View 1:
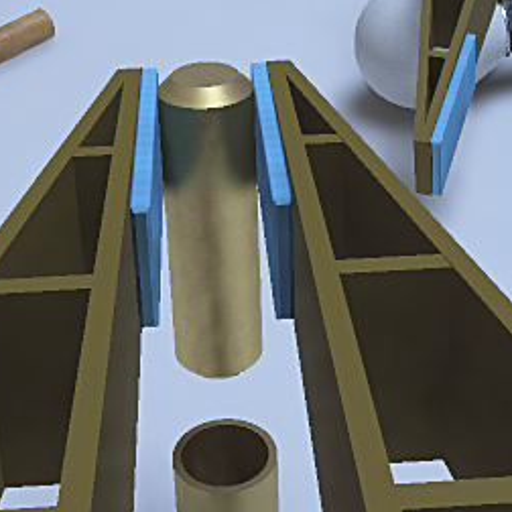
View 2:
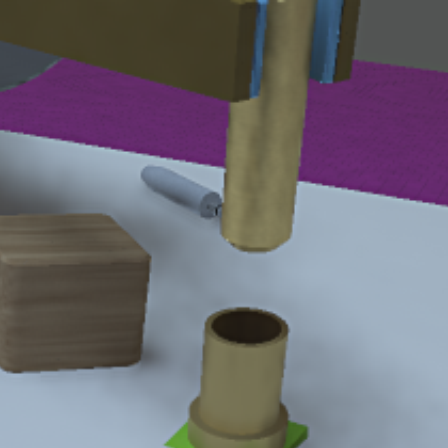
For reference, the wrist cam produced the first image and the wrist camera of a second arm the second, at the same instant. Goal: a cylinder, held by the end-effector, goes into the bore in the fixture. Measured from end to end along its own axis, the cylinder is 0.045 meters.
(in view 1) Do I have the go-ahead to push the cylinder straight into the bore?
Yes. It's lined up and straight, so push it straight in.
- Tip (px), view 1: (219, 359)
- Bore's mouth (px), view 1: (224, 454)
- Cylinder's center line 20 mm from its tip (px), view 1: (213, 242)
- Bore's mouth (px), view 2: (246, 326)
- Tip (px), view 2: (254, 242)
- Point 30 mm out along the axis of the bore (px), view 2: (260, 175)
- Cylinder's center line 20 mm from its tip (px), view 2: (264, 134)
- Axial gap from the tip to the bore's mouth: 17.4 mm
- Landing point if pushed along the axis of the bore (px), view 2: (247, 327)
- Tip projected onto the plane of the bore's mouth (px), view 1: (224, 453)
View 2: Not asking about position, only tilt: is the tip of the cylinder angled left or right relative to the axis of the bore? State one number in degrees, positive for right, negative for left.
0
